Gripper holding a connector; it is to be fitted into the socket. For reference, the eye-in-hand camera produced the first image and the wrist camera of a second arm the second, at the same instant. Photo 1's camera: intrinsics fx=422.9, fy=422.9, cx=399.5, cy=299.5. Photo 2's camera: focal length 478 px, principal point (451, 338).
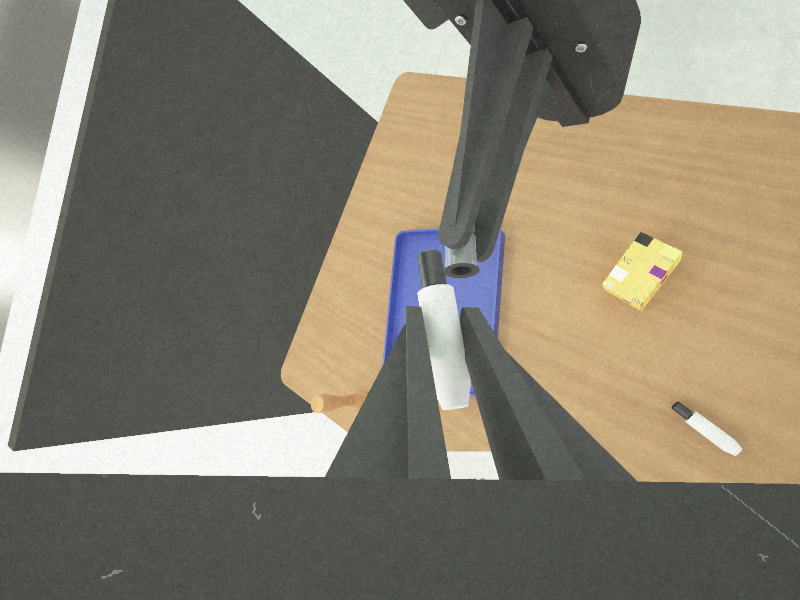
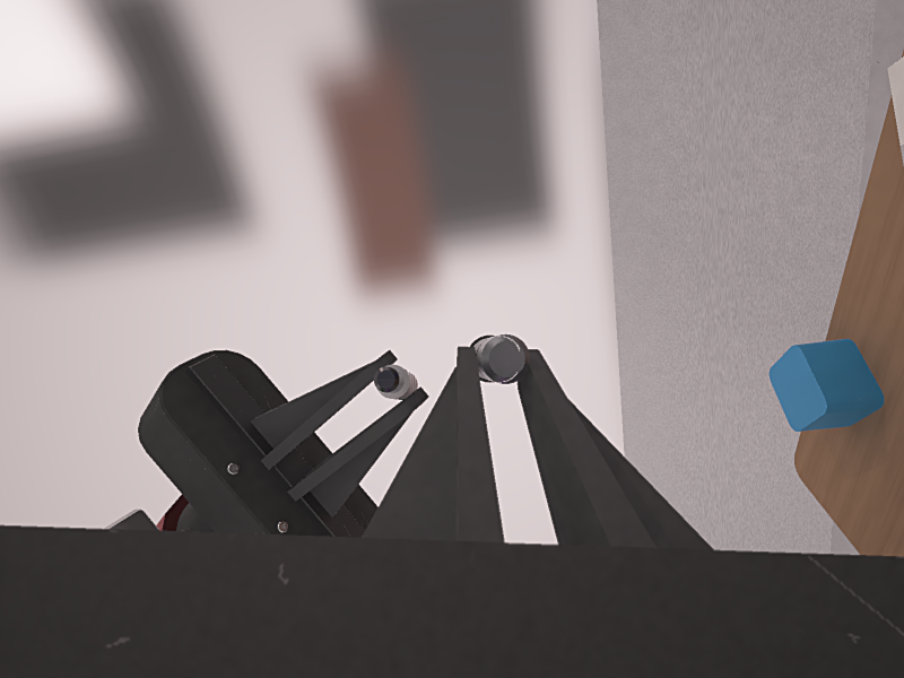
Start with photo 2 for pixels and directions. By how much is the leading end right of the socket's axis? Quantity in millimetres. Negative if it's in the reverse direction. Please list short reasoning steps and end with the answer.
Leading end at (385, 379), socket at (489, 358)
Gap along the axis ≈ 6.8 mm
Pushed straight in, it lands at (384, 380)
Its miss has a component of 105.2 px left
Scale that way ≈ 3.31 px/mm
Offset = 105.2 / 3.31 = 31.8 mm
So: -31.8
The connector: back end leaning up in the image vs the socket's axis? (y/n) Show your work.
Leading end at (385, 379)
50 mm back along its center line: (405, 386)
If it were straight, that would be at (393, 373)
The difference has a component of 12.3 px down in the image
At about 2.4 px/mm, that's 12.3 / 2.4 = 5.1 mm
Its back end leans asin(5.1 / 50) = 6° that way, so its leading end points up in the image
So: No
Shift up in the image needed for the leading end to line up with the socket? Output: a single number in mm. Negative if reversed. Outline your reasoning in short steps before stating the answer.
Leading end at (385, 379), socket at (489, 358)
Gap along the axis ≈ 6.8 mm
Pushed straight in, it lands at (384, 380)
Its miss has a component of 21.3 px down in the image
Scale that way ≈ 3.32 px/mm
Offset = 21.3 / 3.32 = 6.4 mm
So: 6.4
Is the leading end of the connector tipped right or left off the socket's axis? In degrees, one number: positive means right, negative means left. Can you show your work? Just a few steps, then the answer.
Leading end at (385, 379)
50 mm back along its center line: (405, 386)
If it were straight, that would be at (393, 373)
The difference has a component of 12.1 px right
At about 2.41 px/mm, that's 12.1 / 2.41 = 5.0 mm
Its back end leans asin(5.0 / 50) = 6° that way, so its leading end points left
So: -6
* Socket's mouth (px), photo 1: (461, 270)
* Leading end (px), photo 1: (428, 252)
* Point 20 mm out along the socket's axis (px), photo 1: (463, 317)
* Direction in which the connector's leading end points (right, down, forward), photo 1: [-0.13, -0.93, 0.34]
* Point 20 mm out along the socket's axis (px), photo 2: (480, 358)
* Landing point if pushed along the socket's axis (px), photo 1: (428, 234)
